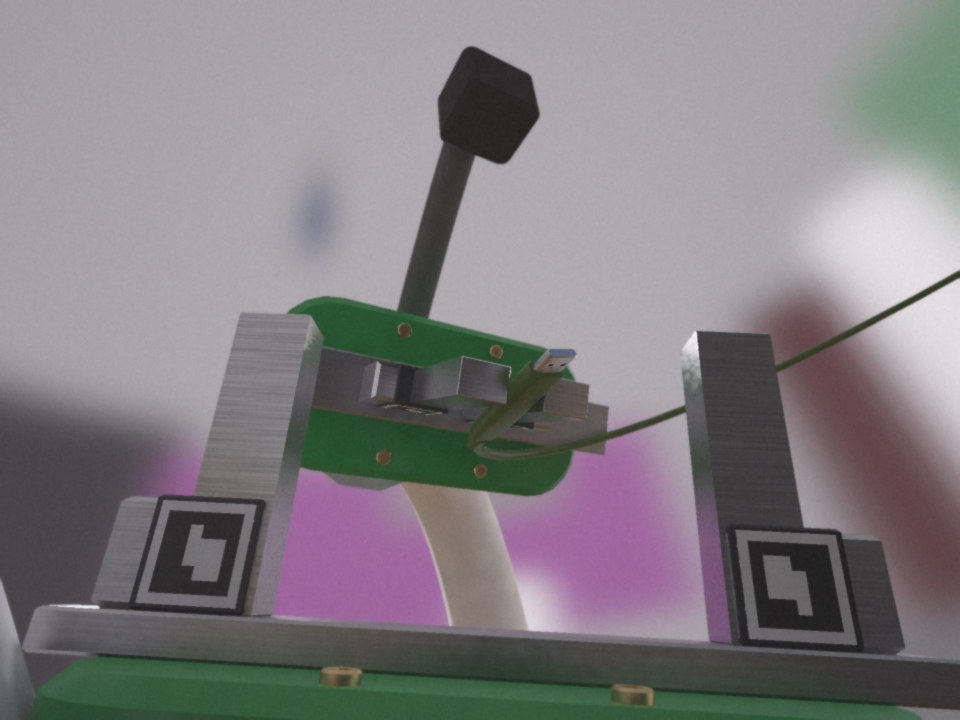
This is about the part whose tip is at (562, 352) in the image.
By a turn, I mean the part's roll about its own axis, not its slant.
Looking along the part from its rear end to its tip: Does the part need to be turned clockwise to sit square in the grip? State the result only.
no

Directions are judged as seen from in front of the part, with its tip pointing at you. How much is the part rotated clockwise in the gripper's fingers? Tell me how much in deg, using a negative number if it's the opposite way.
-15

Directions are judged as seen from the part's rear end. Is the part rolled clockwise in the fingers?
yes
